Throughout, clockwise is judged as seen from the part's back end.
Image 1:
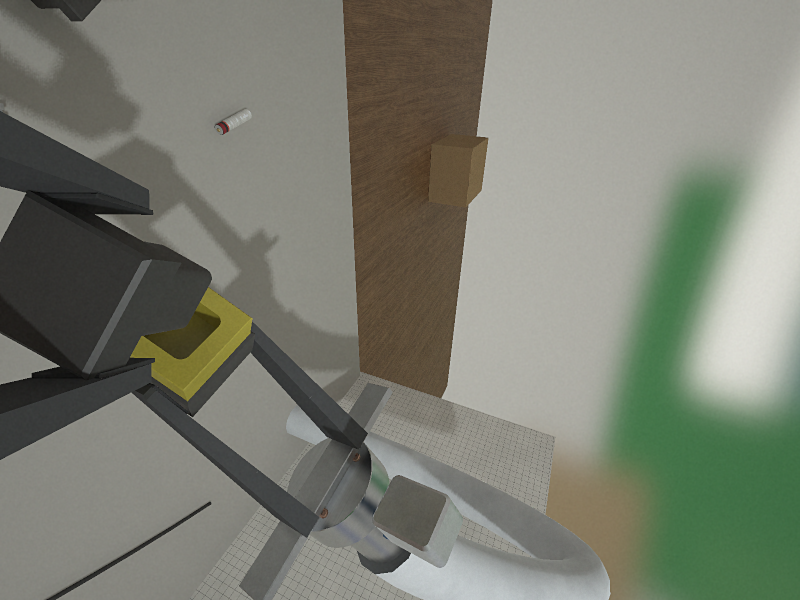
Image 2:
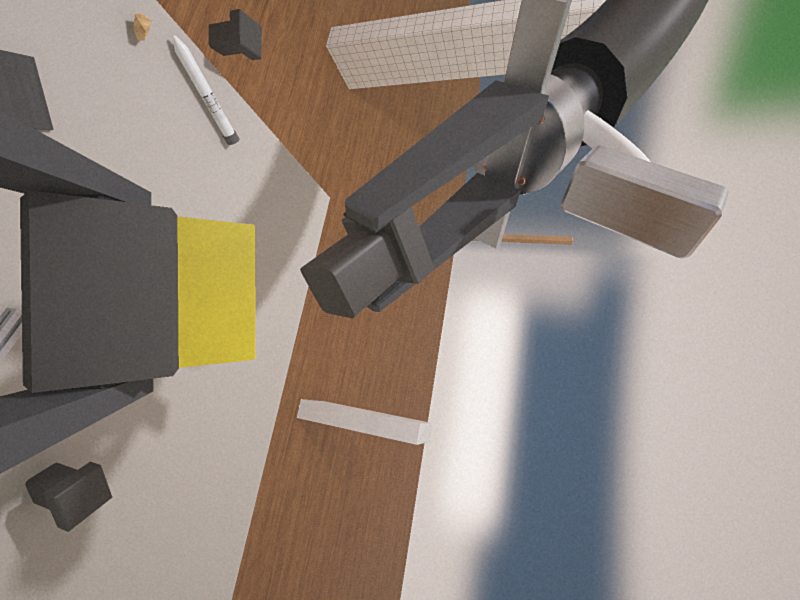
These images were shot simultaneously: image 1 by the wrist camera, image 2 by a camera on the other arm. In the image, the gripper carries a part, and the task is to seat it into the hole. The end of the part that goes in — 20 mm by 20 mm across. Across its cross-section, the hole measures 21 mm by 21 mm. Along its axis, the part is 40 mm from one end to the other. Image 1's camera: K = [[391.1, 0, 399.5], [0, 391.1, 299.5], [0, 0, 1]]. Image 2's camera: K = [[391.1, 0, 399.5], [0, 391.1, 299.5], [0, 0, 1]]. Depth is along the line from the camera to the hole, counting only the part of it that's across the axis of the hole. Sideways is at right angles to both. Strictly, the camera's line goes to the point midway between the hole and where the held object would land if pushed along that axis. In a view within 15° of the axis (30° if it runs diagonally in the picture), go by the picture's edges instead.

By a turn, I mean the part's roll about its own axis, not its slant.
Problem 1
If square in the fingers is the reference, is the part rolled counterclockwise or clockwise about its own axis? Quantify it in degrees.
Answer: clockwise, 29 deg

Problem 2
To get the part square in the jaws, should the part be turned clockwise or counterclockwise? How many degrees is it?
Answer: counterclockwise, 29 deg
